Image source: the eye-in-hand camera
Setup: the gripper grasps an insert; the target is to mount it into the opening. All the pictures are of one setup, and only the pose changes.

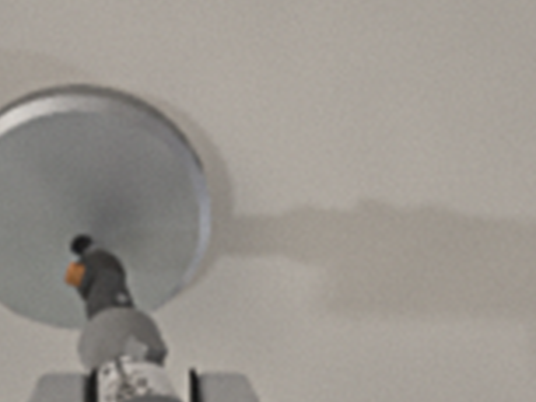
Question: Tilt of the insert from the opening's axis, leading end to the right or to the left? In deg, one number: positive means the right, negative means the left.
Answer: -8
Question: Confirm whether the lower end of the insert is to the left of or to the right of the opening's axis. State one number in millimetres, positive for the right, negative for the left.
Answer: 2
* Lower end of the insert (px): (93, 256)
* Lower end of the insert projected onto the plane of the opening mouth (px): (93, 251)

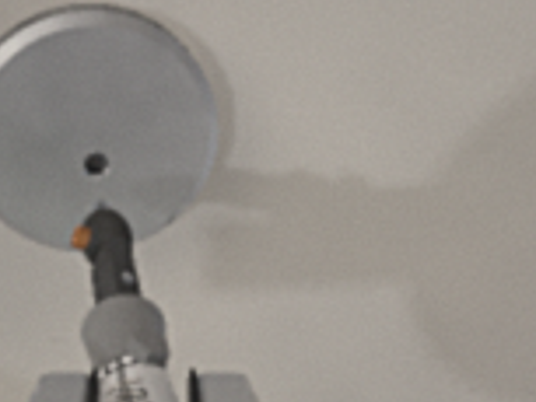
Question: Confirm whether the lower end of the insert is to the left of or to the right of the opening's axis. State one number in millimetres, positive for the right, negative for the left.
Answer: -1
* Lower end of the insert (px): (101, 210)
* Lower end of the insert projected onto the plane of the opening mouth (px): (95, 185)

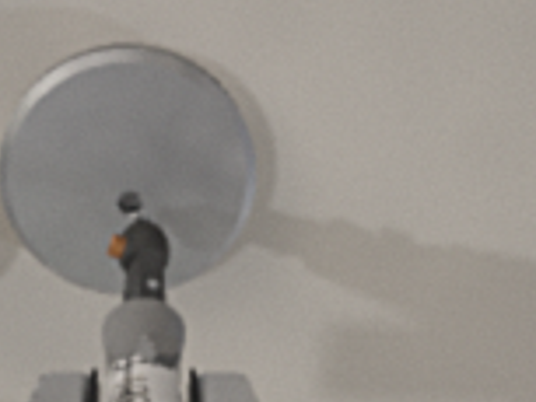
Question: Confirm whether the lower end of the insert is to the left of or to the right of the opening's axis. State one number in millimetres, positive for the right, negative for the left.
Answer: 2
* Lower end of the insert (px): (143, 223)
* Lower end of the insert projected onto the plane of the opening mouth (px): (143, 213)

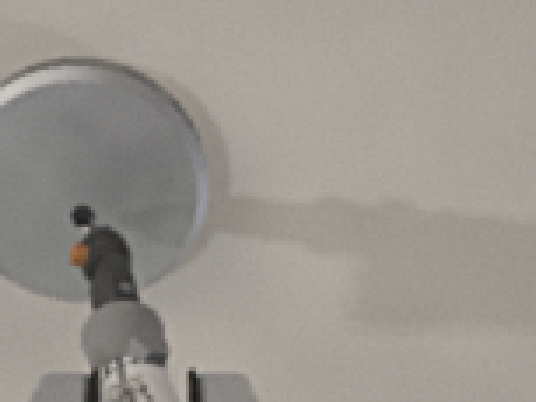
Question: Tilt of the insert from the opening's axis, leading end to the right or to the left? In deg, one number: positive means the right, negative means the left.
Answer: -9
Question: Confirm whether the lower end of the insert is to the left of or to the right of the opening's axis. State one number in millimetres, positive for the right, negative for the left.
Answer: 3
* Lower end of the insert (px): (98, 231)
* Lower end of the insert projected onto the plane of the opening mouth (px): (100, 216)

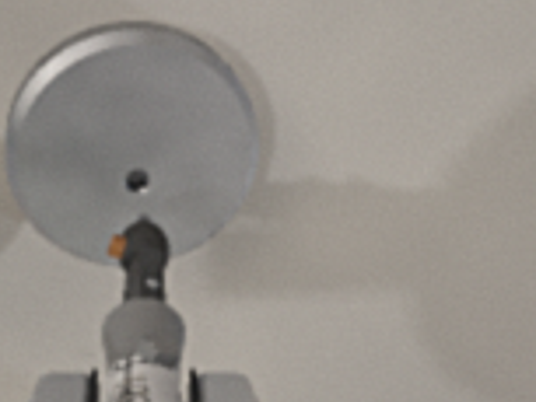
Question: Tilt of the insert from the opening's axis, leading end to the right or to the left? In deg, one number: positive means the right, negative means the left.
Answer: 7
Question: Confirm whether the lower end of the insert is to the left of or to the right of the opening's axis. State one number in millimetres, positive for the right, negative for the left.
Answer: -1
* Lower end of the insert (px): (143, 223)
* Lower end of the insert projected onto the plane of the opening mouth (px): (137, 200)

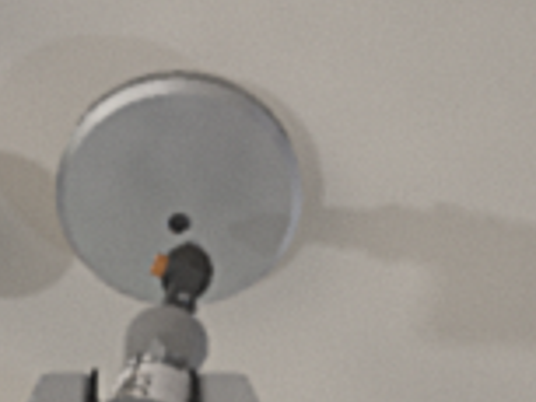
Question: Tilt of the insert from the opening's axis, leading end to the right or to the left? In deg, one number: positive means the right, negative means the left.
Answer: 5
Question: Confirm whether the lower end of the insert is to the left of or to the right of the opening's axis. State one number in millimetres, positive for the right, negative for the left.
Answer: 3
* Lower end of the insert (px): (193, 249)
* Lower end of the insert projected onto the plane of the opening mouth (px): (194, 223)

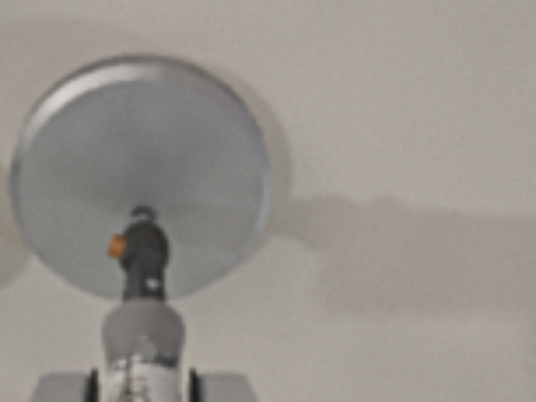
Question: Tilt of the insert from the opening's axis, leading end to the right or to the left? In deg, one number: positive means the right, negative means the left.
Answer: 0
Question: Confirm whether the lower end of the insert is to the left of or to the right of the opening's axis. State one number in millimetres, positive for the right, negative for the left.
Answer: 0
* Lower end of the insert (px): (143, 223)
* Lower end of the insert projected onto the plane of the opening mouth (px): (143, 217)
